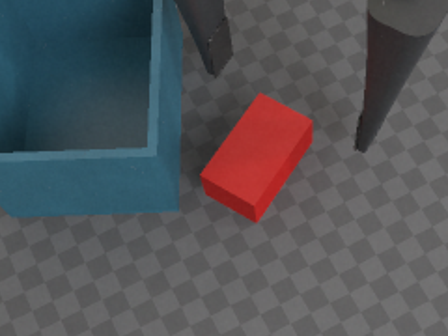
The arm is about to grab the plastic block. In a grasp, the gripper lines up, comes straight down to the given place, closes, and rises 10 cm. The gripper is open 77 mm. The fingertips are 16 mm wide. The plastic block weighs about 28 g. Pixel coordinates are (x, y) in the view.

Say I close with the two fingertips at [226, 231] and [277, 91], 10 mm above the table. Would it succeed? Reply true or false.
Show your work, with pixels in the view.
Way in: clear.
The fingers overlap it by 11 mm from their tips.
Width at the pads: 55 mm
Once gripped, the pads press on it about 5° from head-on.
Weight: about 28 g
Center of mass: [258, 158], 3 mm horizontally from the middle of where it's gripped
The pads can hold that.
Answer: true
